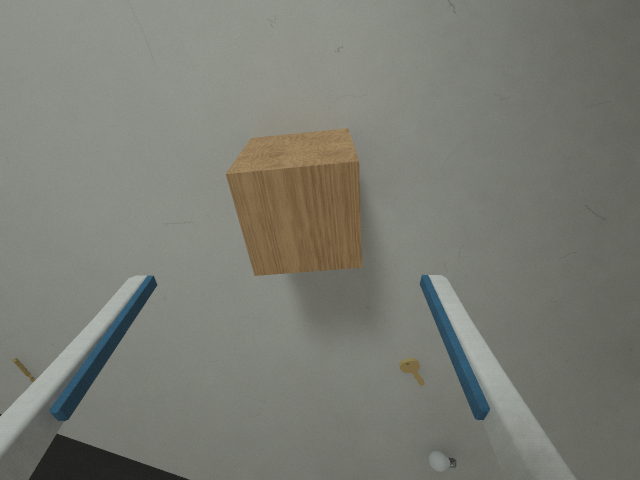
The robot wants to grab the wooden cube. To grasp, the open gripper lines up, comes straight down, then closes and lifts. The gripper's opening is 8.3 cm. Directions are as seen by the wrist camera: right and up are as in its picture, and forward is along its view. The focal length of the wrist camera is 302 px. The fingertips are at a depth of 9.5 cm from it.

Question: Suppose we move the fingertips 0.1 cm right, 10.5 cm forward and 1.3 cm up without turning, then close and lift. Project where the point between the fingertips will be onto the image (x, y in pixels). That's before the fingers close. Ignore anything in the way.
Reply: (306, 239)

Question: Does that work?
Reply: No.

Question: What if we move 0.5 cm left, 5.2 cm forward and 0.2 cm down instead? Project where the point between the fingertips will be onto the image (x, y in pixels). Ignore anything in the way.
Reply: (290, 270)

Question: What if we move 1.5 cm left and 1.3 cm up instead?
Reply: (240, 237)
